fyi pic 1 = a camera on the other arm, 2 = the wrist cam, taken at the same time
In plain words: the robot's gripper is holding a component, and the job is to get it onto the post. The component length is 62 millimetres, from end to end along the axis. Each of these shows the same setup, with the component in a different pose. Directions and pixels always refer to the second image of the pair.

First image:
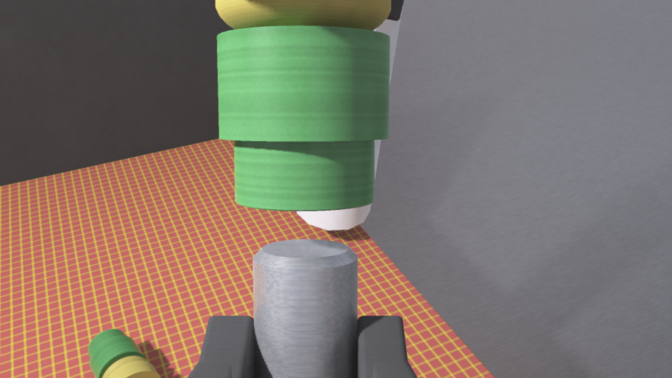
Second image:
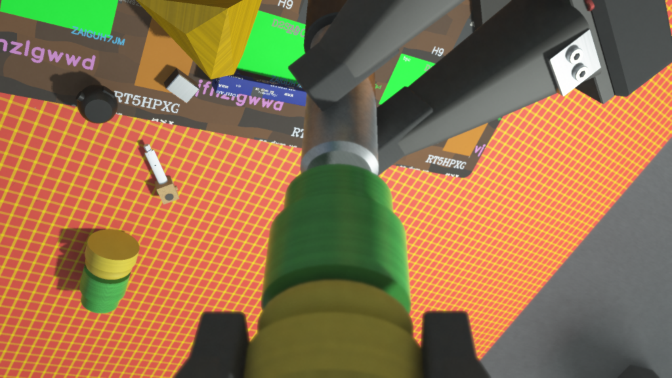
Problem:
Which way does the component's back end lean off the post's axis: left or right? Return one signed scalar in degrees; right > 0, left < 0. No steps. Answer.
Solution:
0
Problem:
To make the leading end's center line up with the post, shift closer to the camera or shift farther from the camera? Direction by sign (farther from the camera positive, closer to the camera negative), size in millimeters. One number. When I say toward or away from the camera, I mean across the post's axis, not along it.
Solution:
0
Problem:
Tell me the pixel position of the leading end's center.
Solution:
(338, 201)

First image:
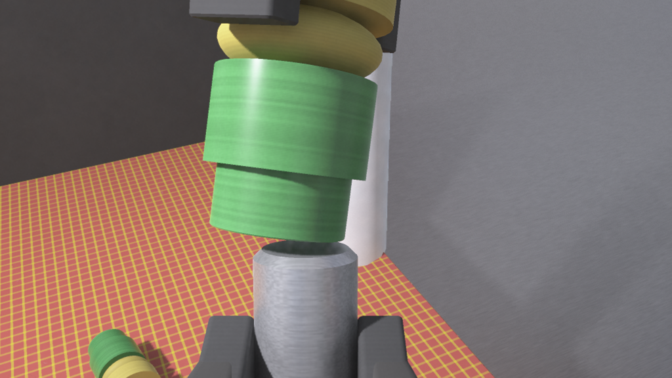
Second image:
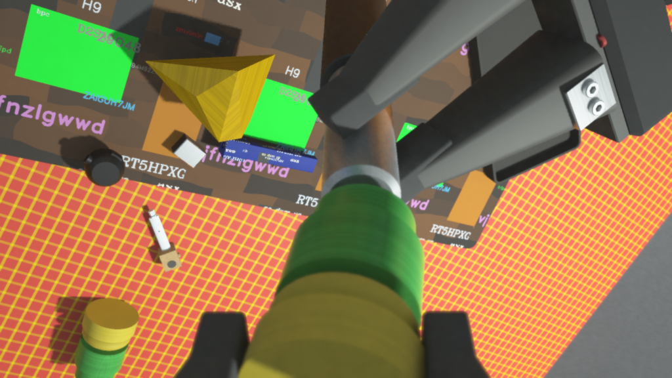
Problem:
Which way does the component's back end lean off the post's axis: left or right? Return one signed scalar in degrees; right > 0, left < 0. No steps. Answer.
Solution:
-8
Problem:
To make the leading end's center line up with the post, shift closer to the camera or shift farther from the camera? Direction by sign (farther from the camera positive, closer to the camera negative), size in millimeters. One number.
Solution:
-7
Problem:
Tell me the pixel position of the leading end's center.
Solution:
(363, 226)
